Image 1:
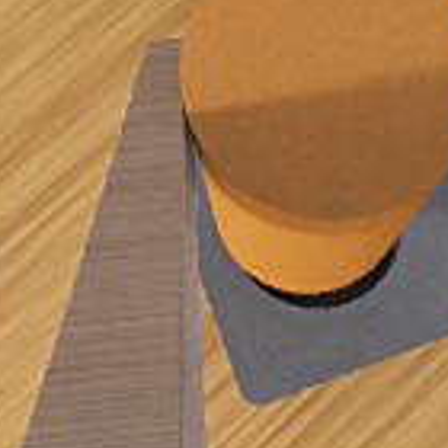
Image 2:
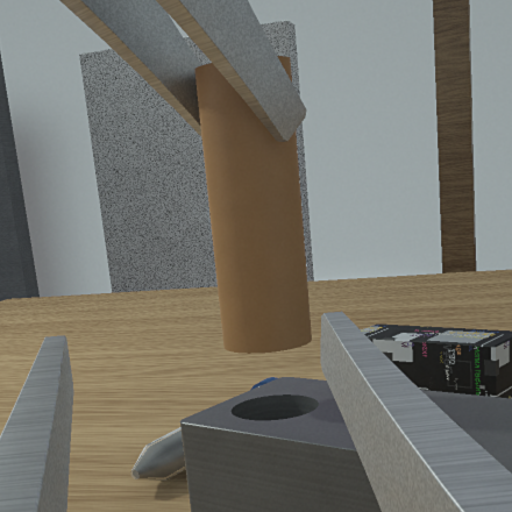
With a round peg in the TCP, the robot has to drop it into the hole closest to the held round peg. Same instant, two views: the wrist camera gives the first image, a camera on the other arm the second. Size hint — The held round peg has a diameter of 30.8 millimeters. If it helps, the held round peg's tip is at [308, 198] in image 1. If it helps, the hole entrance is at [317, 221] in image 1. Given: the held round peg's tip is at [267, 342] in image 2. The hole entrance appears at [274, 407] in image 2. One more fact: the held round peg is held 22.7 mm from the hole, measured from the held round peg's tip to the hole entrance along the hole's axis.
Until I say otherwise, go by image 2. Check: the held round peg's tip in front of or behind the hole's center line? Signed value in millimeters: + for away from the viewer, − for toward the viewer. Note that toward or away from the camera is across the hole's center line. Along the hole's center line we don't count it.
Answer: +2.4
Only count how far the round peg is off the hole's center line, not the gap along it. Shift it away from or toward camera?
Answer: Toward
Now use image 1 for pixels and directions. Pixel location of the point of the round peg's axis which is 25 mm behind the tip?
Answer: [312, 174]
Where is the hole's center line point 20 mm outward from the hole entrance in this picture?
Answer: [321, 206]
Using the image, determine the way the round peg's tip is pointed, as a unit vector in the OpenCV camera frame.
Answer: [-0.06, 0.18, 0.98]
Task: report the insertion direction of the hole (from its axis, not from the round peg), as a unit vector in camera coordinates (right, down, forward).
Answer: [-0.06, 0.18, 0.98]
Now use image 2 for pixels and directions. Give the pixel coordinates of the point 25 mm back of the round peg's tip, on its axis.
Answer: [261, 271]
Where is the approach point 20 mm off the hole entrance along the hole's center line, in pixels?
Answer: [269, 351]
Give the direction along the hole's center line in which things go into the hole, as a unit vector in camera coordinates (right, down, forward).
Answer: [0.10, 0.96, 0.25]
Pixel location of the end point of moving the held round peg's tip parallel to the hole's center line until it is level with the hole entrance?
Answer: [273, 405]
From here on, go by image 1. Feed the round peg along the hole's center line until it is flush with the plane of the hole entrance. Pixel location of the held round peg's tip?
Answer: [304, 216]
